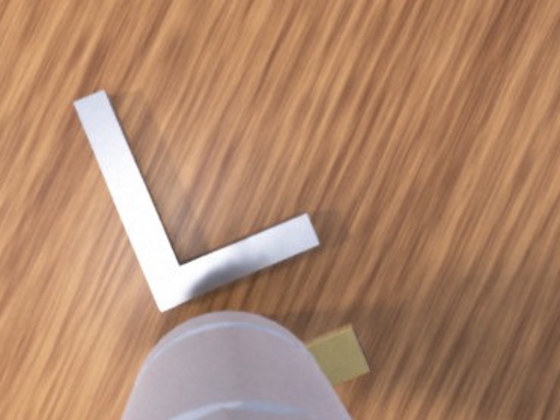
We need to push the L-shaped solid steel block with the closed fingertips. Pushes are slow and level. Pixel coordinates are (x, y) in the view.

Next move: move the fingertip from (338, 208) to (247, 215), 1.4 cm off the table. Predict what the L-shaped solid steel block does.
It slides along with almost no turn.

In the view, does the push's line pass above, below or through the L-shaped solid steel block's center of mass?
Through it

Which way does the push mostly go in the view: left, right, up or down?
left
